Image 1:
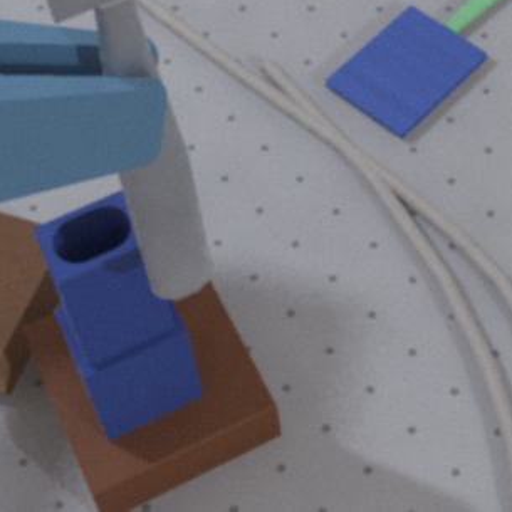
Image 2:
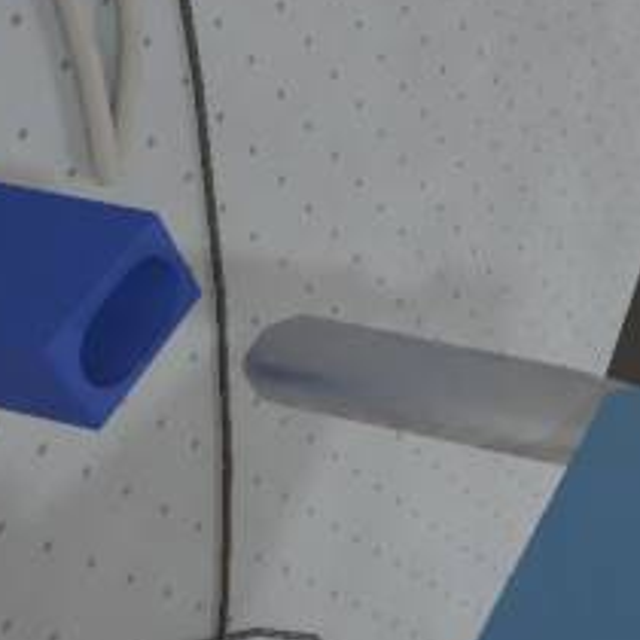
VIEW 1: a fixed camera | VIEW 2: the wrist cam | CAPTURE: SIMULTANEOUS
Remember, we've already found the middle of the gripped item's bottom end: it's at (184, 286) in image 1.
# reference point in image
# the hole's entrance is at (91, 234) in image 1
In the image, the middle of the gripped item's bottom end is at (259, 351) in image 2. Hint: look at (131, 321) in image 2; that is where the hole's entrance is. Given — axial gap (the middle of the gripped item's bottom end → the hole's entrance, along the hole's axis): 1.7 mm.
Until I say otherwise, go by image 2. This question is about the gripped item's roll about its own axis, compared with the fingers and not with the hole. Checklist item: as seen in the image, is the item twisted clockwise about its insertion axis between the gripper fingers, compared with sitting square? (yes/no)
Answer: No
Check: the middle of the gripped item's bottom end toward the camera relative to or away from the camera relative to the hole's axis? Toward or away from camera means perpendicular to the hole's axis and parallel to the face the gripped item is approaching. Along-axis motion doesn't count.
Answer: Away
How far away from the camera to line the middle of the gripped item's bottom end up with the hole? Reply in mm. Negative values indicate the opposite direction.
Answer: -24.3
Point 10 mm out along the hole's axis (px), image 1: (83, 207)
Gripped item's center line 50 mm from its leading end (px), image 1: (146, 136)
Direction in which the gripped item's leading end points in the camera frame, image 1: [0.05, 0.63, 0.78]
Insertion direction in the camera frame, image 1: [0.05, 0.62, 0.78]
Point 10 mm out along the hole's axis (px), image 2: (207, 337)
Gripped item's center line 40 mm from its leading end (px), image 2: (539, 410)
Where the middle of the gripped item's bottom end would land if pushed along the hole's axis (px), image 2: (248, 349)
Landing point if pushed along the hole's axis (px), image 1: (185, 291)
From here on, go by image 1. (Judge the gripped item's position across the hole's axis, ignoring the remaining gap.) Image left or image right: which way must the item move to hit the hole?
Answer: Image left
